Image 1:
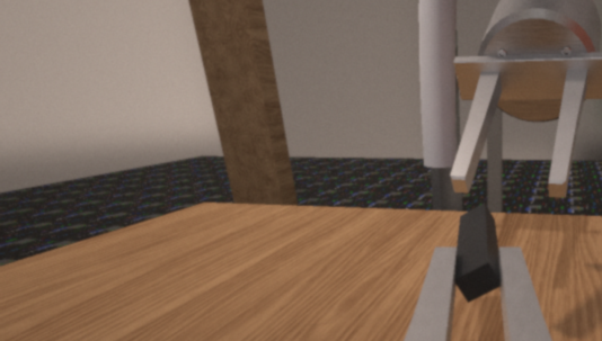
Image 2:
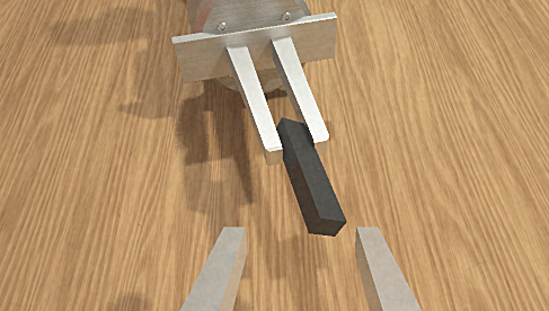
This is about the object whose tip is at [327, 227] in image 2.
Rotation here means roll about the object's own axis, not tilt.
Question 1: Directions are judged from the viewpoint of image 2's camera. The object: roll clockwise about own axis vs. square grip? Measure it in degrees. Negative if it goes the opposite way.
30
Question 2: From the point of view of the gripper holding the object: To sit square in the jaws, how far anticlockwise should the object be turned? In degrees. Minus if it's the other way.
-30
